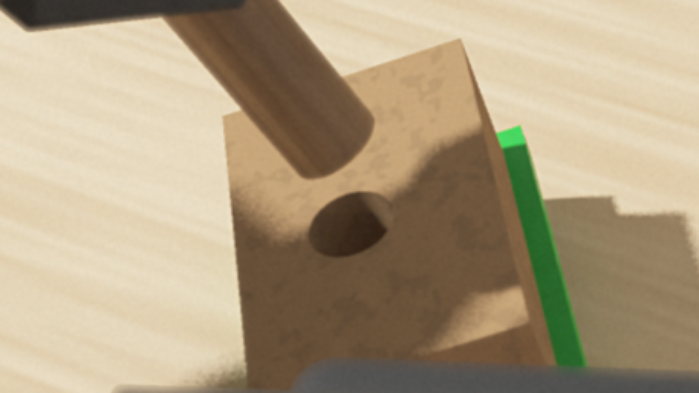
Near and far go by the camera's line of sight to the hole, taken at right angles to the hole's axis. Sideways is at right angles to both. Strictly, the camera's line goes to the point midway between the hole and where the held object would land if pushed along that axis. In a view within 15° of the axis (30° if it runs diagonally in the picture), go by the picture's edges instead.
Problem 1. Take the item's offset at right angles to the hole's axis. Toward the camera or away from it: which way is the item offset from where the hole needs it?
Toward

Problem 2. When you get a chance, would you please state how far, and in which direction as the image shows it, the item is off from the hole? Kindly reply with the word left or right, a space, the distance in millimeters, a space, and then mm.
right 2.2 mm

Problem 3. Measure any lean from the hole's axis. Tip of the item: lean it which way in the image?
Left

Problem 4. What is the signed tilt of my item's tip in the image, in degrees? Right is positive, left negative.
13.6°

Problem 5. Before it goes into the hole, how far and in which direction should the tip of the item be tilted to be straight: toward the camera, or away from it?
14.6° away from the camera

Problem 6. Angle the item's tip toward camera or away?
away
